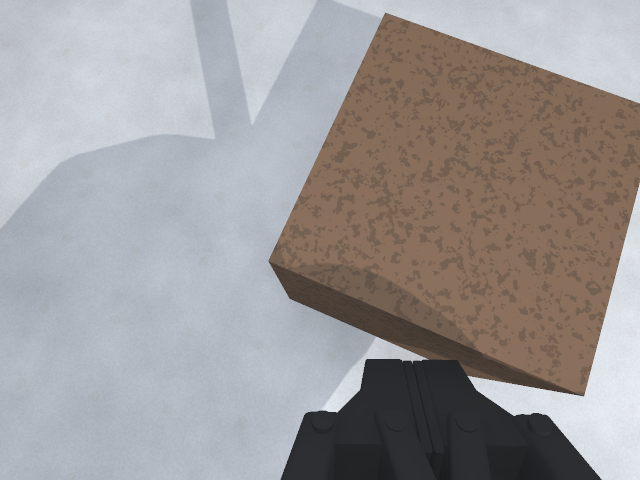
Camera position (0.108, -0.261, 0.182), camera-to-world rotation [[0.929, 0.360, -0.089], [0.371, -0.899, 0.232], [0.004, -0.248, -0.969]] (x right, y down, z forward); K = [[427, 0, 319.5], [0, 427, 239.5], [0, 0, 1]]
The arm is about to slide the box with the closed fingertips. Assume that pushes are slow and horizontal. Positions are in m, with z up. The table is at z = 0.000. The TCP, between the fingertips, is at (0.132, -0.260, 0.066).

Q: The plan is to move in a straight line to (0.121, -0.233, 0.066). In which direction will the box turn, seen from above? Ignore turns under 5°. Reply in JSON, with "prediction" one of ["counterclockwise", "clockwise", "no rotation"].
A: {"prediction": "clockwise"}

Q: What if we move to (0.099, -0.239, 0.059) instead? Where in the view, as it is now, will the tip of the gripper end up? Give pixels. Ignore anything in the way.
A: (318, 268)
